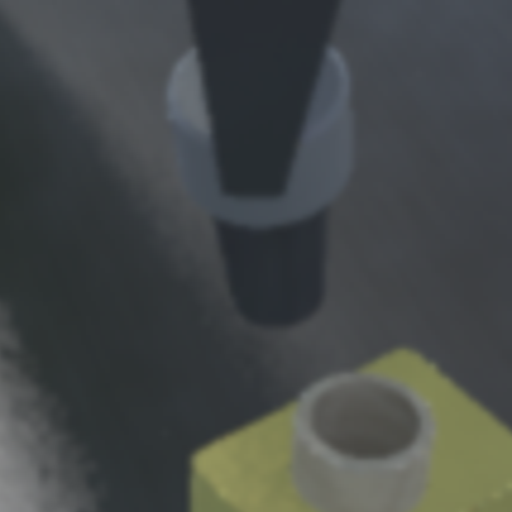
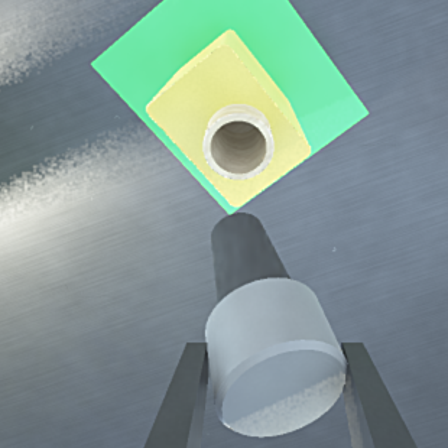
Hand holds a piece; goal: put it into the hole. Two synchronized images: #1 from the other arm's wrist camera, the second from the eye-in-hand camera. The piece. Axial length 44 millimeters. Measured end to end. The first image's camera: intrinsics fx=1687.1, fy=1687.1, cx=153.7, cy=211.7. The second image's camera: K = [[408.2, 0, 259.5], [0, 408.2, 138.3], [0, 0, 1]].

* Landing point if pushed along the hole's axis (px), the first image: (269, 413)
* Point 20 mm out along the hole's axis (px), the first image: (375, 325)
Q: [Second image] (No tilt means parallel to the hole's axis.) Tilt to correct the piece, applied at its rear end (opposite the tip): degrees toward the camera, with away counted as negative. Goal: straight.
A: 6°
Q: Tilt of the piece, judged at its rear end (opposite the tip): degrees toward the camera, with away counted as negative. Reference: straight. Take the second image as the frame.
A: -6°
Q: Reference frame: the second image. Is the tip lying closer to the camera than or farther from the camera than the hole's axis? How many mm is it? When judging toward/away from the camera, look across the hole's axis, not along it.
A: Farther, 15.2 mm
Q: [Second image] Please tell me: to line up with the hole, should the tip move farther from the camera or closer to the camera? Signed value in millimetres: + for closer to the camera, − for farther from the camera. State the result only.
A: +15.2
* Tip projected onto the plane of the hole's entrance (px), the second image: (238, 191)
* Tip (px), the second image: (237, 234)
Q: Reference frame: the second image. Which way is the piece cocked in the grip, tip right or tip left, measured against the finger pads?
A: Left
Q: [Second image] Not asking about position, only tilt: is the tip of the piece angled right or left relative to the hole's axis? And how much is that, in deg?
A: Left, 11°
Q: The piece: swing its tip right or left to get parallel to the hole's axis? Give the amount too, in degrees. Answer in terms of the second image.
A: Right, 11°
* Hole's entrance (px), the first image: (364, 419)
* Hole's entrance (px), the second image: (238, 147)
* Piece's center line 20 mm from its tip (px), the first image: (269, 204)
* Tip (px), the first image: (278, 290)
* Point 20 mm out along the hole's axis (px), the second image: (238, 173)
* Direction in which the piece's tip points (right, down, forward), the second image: [-0.23, -0.41, 0.88]
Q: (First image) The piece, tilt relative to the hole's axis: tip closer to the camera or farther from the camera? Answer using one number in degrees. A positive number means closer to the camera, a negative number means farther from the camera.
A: -12
